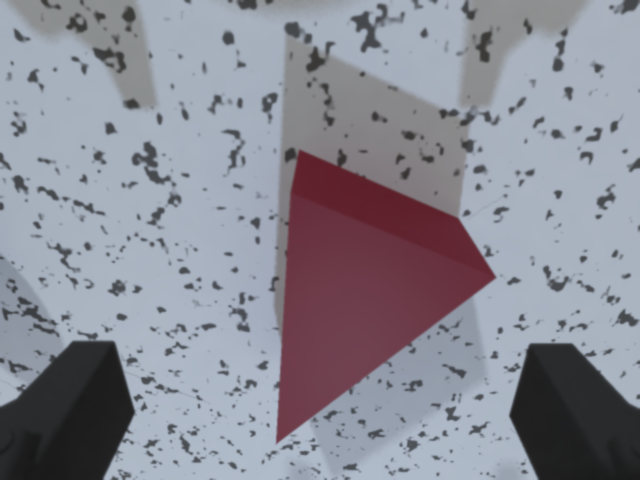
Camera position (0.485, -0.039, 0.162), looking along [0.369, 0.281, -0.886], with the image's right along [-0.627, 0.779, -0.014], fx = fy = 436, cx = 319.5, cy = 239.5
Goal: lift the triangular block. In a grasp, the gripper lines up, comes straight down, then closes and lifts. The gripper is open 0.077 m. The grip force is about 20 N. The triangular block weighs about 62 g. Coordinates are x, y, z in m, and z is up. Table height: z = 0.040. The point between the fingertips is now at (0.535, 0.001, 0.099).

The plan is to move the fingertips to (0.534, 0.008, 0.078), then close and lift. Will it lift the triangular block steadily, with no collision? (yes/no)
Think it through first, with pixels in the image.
Open fingertips: (193, 324) and (510, 326)
Their height above the table: 0.038 m
Way in: clear.
Between the pads: nothing. They close 0.004 m short of it.
Answer: no

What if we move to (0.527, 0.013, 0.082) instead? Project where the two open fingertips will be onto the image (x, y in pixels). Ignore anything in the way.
(221, 329) and (553, 331)

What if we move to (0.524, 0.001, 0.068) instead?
(197, 261) and (507, 262)
